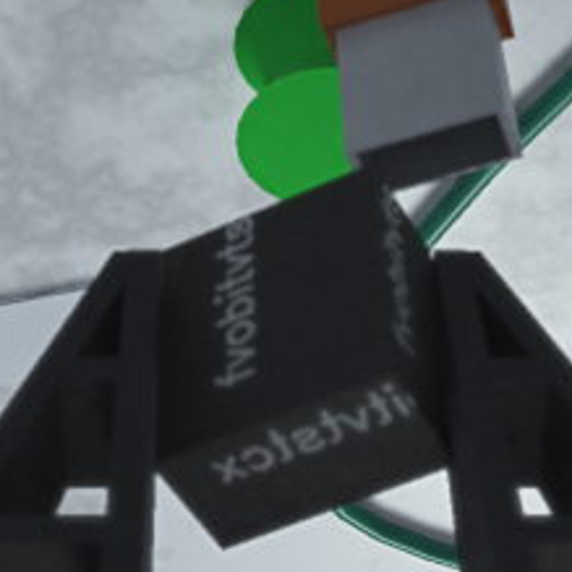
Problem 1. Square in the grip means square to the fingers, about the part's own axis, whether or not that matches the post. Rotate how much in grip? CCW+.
-29°
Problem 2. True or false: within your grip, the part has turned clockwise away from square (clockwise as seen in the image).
False
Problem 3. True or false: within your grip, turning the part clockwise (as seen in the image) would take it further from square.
False
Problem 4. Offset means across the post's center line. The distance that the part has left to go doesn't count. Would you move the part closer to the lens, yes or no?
No
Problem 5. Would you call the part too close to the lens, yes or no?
Yes
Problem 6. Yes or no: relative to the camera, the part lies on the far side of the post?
No
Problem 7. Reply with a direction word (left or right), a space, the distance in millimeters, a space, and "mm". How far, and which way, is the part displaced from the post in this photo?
left 14.0 mm
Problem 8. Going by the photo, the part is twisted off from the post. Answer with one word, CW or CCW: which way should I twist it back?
CW
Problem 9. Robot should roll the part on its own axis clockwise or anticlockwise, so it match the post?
clockwise
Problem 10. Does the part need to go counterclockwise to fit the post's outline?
No
